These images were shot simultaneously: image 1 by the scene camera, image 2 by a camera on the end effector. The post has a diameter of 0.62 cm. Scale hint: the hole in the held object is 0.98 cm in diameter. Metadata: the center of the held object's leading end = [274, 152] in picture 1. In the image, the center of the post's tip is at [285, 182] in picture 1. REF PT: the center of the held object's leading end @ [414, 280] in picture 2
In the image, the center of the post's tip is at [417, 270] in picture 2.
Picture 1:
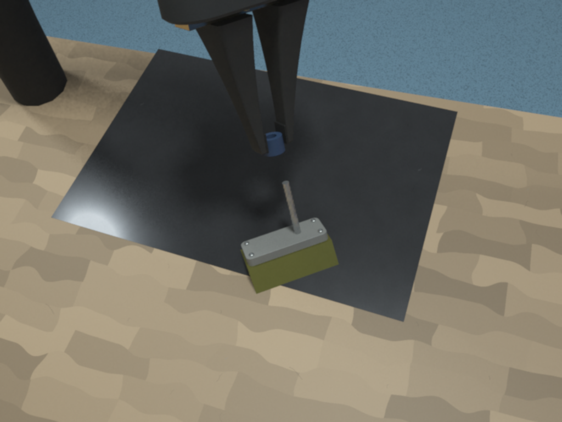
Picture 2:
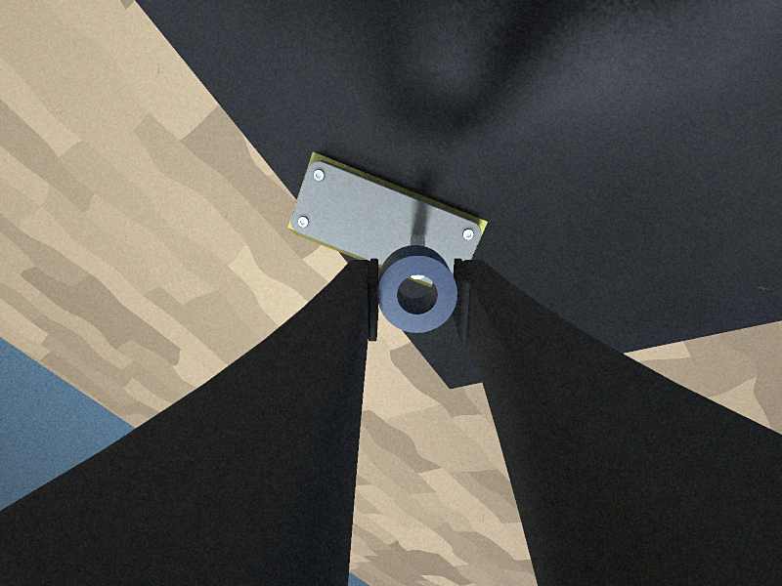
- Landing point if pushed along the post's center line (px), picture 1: [281, 181]
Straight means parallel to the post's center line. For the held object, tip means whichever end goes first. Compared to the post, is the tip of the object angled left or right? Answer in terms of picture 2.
Left.
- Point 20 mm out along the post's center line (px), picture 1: [280, 162]
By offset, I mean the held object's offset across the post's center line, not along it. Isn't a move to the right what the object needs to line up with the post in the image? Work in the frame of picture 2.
Yes
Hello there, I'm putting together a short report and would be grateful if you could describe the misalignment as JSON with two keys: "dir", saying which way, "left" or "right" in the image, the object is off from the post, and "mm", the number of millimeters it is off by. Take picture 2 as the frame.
{"dir": "left", "mm": 0.9}
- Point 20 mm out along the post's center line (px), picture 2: [417, 286]
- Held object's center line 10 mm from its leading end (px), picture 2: [416, 290]
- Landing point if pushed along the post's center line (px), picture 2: [415, 256]
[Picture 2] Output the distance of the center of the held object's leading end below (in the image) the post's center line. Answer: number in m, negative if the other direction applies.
-0.0045
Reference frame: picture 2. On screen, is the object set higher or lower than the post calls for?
higher
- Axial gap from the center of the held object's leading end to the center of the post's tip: 0.0295 m
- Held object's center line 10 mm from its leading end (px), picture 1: [272, 141]
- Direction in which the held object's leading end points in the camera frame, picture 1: [0.19, 0.86, 0.47]
